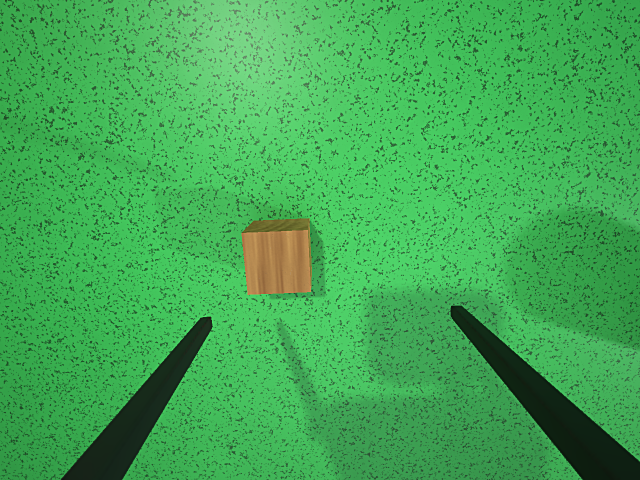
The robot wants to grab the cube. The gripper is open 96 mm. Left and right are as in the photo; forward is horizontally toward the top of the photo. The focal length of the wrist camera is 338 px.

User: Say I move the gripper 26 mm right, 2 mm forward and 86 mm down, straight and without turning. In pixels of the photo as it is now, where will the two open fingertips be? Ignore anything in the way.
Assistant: [291, 255] and [439, 248]

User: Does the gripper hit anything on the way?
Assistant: Yes.
